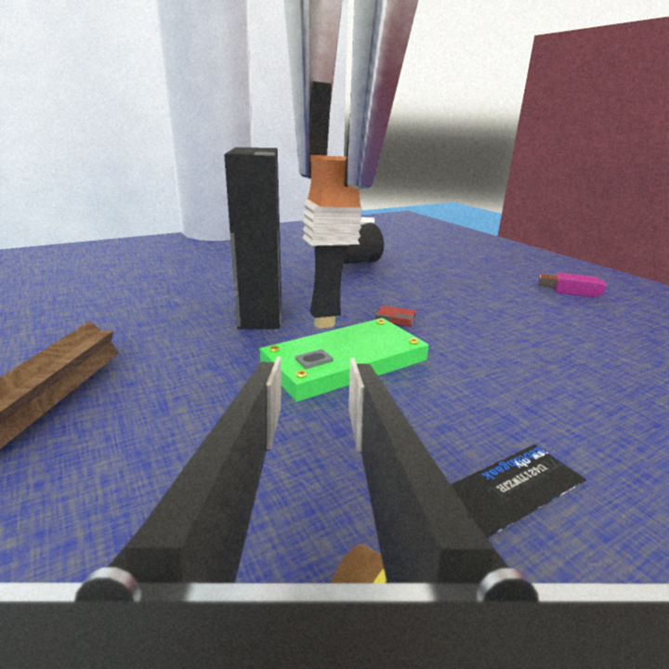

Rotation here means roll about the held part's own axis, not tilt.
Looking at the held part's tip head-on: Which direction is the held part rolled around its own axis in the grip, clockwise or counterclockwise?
Counterclockwise
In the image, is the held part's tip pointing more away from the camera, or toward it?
Away
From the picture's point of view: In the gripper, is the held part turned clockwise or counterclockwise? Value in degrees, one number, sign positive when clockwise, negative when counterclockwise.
23
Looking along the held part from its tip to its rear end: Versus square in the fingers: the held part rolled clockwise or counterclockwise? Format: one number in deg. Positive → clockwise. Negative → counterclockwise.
-23
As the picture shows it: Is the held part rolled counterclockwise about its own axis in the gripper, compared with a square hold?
No
